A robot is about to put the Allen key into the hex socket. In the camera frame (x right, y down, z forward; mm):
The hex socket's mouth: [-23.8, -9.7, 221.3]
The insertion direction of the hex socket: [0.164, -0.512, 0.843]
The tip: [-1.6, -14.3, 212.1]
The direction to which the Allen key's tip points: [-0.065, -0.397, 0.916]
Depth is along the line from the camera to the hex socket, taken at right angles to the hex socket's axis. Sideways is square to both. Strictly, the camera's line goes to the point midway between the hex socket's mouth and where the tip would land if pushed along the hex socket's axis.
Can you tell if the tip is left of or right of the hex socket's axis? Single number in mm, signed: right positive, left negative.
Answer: 17.5

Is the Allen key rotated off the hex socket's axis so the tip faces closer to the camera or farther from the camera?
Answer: Farther

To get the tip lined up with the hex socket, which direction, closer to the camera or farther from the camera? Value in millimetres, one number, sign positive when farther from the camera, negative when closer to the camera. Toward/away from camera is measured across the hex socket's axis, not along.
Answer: 17.0

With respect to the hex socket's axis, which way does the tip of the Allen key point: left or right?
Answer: Left
